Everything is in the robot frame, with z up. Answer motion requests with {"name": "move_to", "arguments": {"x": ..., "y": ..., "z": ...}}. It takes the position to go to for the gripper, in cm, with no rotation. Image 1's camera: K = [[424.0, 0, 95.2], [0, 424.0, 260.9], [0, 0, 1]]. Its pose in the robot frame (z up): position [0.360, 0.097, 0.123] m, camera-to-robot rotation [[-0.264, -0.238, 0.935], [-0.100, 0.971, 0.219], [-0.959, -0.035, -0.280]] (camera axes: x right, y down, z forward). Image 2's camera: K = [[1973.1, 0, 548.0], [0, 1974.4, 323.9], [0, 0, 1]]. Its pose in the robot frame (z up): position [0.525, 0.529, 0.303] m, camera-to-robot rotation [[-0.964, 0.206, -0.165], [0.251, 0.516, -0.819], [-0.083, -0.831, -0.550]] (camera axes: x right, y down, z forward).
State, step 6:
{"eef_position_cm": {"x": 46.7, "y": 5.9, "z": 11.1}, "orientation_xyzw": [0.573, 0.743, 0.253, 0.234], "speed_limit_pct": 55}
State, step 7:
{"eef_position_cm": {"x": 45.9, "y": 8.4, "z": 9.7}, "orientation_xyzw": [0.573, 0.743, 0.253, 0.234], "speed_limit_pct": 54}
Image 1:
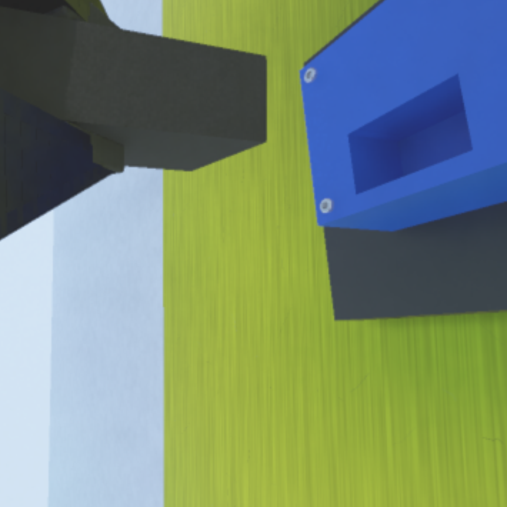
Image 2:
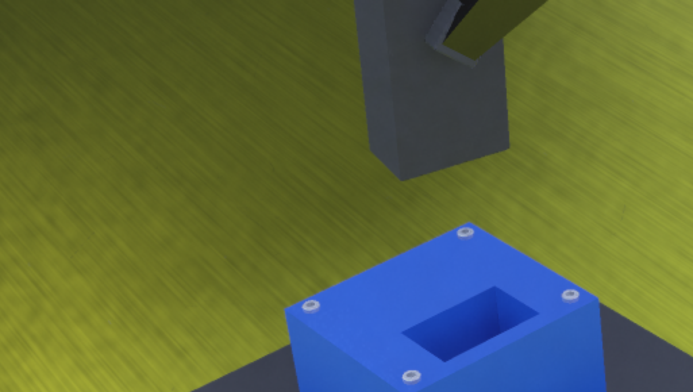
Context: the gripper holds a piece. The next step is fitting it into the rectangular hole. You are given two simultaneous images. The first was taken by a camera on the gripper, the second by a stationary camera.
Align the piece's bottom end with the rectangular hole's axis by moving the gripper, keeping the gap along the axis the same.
{"name": "move_to", "arguments": {"x": 45.7, "y": 8.3, "z": 9.7}}
